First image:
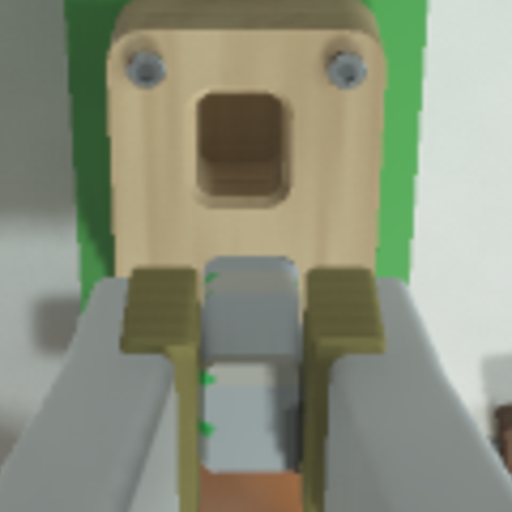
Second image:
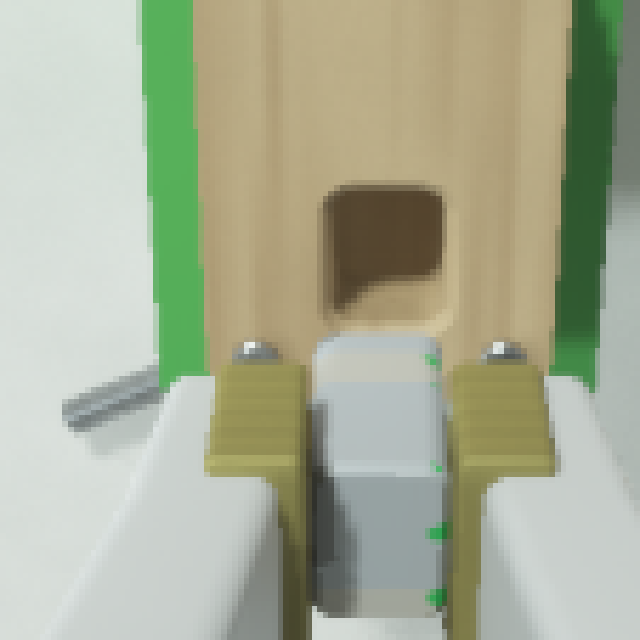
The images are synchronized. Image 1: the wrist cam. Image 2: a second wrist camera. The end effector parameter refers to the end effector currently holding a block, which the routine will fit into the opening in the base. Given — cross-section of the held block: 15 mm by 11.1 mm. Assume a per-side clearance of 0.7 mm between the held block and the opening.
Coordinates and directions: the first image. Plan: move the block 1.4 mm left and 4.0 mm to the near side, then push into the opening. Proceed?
Yes. It's already straight, so go ahead.
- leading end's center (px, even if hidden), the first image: (250, 307)
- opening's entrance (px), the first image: (239, 149)
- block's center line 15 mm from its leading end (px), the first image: (251, 379)
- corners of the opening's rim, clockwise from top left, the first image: (194, 95), (284, 95), (282, 200), (195, 200)
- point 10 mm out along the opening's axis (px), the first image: (239, 180)
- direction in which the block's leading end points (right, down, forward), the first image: [0.00, -0.44, 0.90]
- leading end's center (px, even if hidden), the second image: (377, 402)
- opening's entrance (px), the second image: (388, 262)
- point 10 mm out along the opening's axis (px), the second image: (389, 305)
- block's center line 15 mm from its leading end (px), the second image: (378, 495)
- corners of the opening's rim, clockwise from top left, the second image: (330, 194), (448, 194), (444, 328), (331, 328)
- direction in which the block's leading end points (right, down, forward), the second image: [0.00, -0.44, 0.90]
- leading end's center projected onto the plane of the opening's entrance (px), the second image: (376, 229)
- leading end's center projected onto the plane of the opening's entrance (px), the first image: (249, 174)
